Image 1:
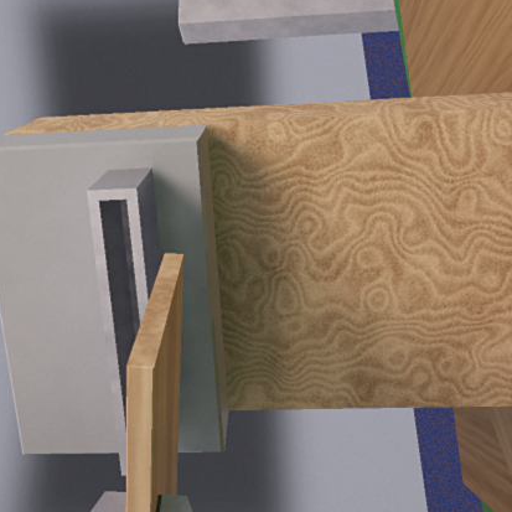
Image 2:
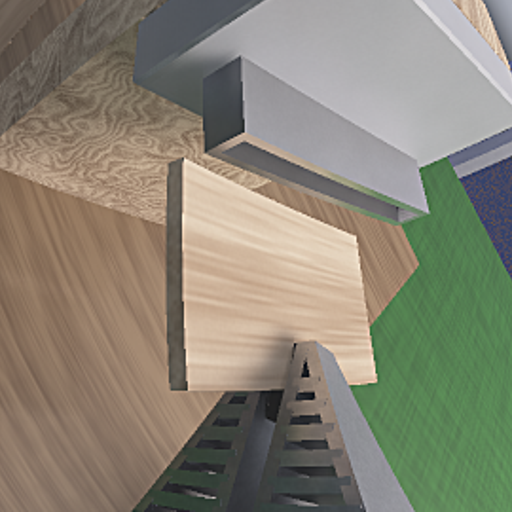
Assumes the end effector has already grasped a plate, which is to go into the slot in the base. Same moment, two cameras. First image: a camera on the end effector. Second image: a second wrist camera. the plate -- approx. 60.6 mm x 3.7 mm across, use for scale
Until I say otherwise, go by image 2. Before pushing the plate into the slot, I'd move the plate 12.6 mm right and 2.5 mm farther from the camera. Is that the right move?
No. Twist the plate 6.3° counterclockwise, as seen from its rear end. Then make that move, and slide it straight in.
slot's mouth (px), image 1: (128, 340)
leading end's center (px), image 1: (171, 388)
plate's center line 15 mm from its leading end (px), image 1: (160, 440)
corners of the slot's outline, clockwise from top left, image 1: (98, 200), (126, 199), (155, 466), (130, 467)
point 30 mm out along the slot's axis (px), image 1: (83, 444)
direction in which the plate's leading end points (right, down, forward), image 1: [0.02, -0.21, 0.98]
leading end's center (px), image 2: (279, 208)
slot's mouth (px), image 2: (338, 191)
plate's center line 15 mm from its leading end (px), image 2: (285, 278)
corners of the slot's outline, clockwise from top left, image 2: (221, 152), (244, 140), (418, 214), (399, 222)
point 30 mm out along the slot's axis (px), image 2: (362, 329)
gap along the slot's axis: 3.1 mm
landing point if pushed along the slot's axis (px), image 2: (278, 194)
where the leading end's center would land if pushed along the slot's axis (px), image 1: (173, 379)
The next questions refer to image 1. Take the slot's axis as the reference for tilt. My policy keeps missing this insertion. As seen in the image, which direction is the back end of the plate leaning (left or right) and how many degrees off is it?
Right, 2.2 degrees
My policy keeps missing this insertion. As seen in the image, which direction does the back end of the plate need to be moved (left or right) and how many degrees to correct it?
Left, 2.2 degrees
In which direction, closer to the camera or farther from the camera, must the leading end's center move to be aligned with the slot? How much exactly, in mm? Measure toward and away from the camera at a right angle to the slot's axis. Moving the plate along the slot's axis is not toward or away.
5.3 mm closer
